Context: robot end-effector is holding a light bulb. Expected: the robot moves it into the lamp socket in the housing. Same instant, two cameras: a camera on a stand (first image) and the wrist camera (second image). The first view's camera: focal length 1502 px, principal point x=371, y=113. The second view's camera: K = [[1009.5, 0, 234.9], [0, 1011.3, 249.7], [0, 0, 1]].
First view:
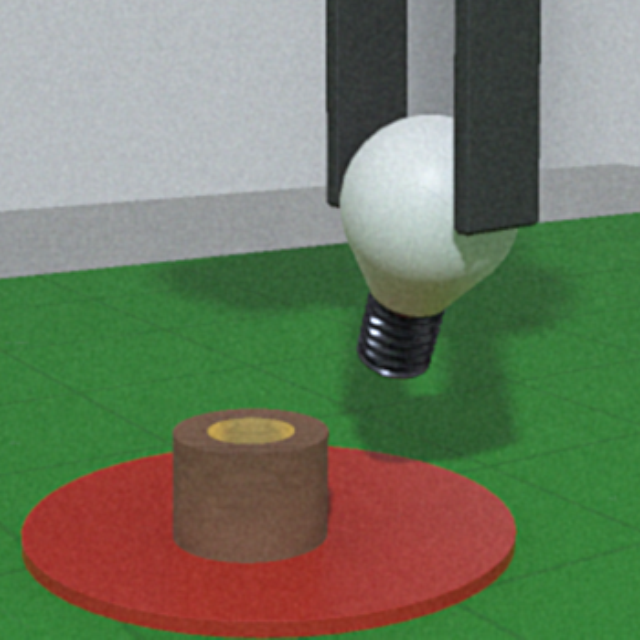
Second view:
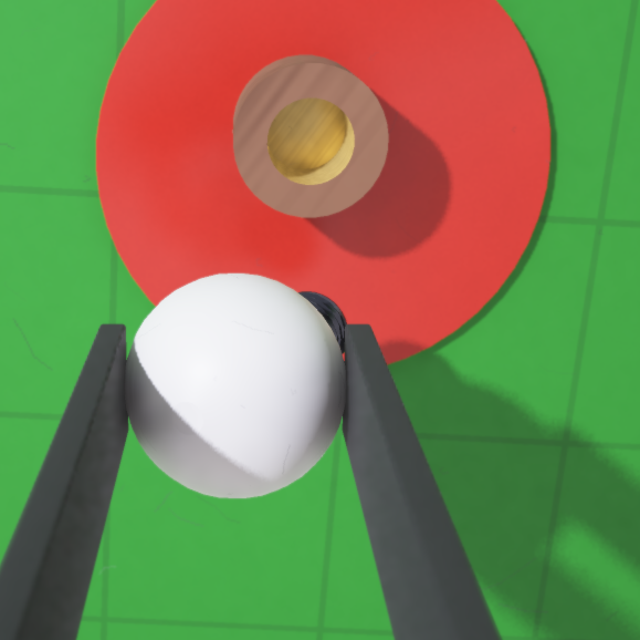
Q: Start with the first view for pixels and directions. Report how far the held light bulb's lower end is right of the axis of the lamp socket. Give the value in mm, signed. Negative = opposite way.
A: 24.2

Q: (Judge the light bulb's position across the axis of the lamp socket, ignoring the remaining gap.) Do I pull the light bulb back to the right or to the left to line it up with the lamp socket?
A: left

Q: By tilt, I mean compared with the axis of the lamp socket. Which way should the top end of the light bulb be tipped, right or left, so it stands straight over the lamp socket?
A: It should be tipped left.

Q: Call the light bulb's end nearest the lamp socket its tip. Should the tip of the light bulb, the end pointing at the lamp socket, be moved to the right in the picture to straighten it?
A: Yes

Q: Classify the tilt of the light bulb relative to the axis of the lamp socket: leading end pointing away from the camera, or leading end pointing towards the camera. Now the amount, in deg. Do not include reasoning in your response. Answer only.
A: away, 22 degrees

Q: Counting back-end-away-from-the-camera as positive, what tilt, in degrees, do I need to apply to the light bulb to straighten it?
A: 22 degrees

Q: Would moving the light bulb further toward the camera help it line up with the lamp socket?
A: Yes

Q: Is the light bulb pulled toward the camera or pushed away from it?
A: pushed
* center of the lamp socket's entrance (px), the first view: x=251, y=430
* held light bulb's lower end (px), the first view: x=392, y=357
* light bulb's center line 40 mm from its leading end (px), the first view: x=440, y=163
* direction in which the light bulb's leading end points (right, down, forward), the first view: [-0.19, 0.88, 0.44]
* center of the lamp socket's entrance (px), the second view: x=310, y=141
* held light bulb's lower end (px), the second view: x=310, y=330
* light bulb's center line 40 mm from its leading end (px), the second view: x=210, y=401
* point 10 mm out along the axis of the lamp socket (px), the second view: x=315, y=152
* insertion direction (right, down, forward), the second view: [0.00, -0.26, 0.96]
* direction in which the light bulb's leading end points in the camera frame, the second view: [0.39, -0.16, 0.91]
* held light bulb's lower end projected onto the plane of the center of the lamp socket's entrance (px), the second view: x=306, y=314
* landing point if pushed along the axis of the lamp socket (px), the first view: x=392, y=401

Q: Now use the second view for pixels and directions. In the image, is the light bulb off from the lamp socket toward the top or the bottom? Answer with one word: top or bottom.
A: bottom

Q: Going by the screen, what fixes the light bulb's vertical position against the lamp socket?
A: Bring it higher
